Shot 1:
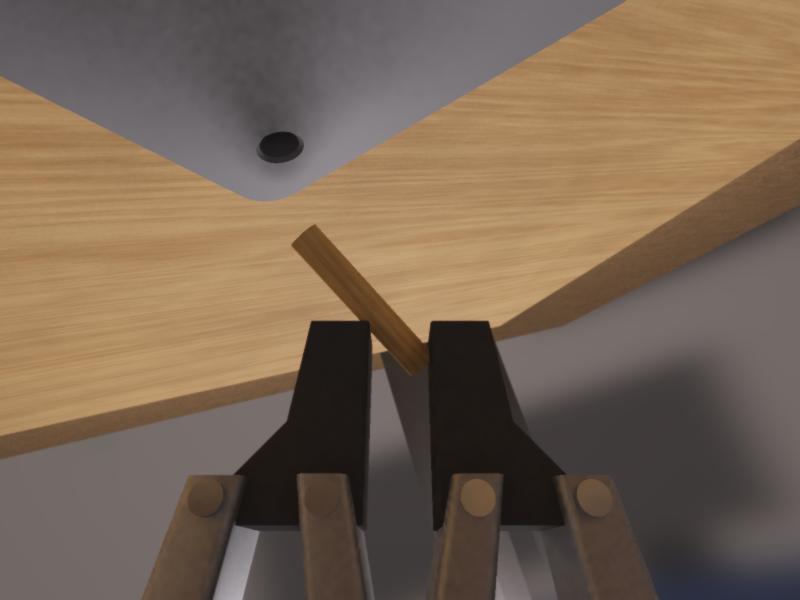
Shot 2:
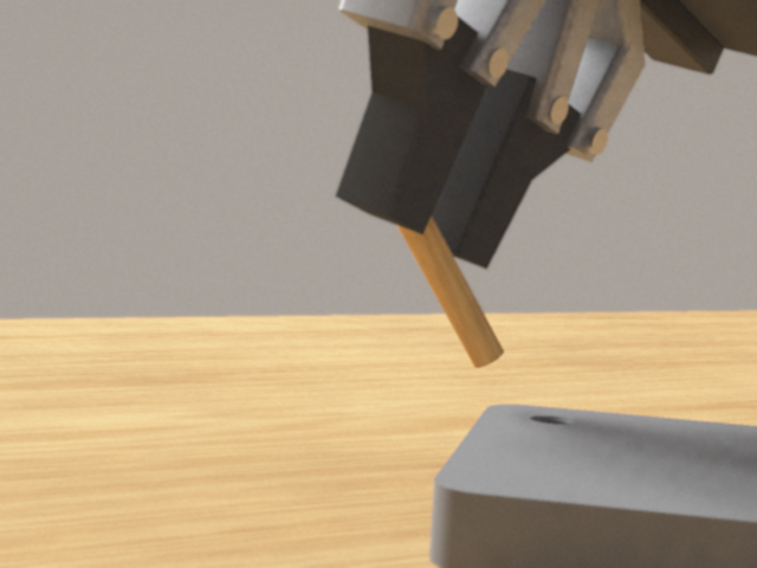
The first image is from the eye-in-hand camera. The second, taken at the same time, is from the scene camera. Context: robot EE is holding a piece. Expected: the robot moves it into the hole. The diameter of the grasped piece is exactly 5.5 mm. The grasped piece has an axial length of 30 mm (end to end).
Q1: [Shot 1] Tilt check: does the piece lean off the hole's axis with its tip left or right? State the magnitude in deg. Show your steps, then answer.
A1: Tip at (303, 235)
30 mm back along its center line: (421, 363)
If it were straight, that would be at (350, 409)
The difference has a component of 85.4 px right
At about 6.14 px/mm, that's 85.4 / 6.14 = 13.9 mm
Its tail end leans asin(13.9 / 30) = 28° that way, so its tip points left
Final answer: 28° left
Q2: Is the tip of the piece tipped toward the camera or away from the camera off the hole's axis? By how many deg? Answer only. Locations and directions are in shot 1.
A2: 19° toward
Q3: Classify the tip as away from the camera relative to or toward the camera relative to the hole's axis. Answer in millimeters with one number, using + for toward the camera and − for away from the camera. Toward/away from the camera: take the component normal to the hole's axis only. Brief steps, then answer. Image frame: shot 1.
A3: Shot 1: tip at (303, 235), hole at (280, 148)
Shot 2: tip at (489, 358), hole at (552, 419)
Let g be the gap along the axis, d the offset away from shot 1's camera, and s the offset to the right in shot 1
s ≈ -0.1 mm
In shot 1 it looks 14.2 mm out along the axis: 0.79 g + 0.61 d = 14.2
In shot 2 it looks -10.8 mm across the axis (right is positive): -0.83 d - 0.55 s = -10.8
Solving: g = 7.9 mm, d = 13.1 mm
Final answer: -13.1
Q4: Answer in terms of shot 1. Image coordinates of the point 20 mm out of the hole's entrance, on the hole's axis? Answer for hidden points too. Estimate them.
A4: (313, 269)
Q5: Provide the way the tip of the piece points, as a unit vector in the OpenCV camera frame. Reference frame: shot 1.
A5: [-0.67, -0.74, -0.11]
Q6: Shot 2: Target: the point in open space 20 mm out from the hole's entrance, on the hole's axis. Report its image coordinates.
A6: (561, 292)
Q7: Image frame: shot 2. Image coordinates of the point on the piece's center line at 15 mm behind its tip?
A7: (446, 279)
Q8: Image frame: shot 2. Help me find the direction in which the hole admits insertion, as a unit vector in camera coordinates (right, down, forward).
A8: [-0.06, 0.99, 0.09]
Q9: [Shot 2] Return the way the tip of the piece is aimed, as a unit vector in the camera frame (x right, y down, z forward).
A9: [0.47, 0.85, 0.24]
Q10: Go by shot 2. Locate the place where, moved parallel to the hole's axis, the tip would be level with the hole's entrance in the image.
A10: (485, 406)
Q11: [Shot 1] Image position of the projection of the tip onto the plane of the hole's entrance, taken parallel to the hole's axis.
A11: (292, 195)
